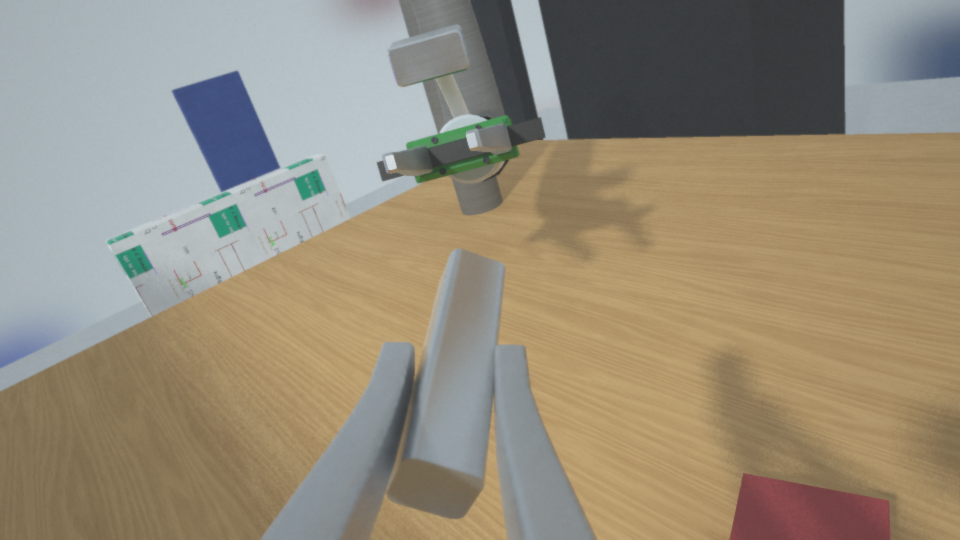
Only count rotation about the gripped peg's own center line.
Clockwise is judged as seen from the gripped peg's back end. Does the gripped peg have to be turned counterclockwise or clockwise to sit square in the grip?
Counterclockwise
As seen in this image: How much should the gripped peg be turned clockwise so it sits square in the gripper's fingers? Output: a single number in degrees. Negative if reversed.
-19
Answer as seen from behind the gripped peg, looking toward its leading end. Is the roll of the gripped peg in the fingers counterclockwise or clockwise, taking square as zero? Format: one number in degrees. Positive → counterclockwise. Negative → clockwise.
-19
